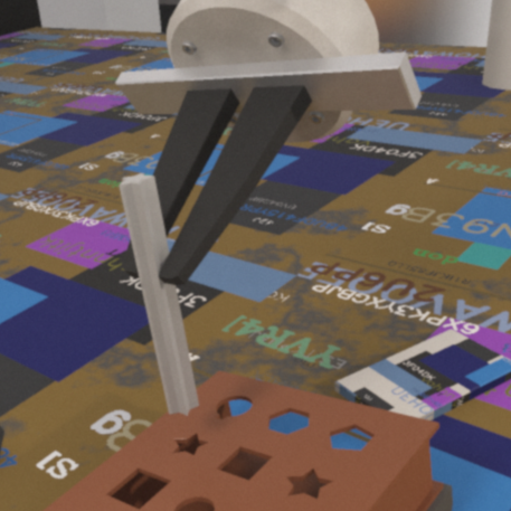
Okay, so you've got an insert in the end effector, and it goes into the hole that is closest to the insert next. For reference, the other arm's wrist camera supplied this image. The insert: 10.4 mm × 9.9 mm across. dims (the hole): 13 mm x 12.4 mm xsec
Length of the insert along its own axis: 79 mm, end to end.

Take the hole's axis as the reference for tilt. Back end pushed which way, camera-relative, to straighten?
Away from the camera.
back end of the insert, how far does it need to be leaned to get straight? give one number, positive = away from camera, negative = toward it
+2°
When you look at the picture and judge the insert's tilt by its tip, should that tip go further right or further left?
The tip should go further right.
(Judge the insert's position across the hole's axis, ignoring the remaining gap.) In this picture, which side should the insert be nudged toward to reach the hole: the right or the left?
It should be nudged toward the left.
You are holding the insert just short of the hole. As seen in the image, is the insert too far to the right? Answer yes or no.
Yes
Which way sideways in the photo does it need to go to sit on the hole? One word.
left
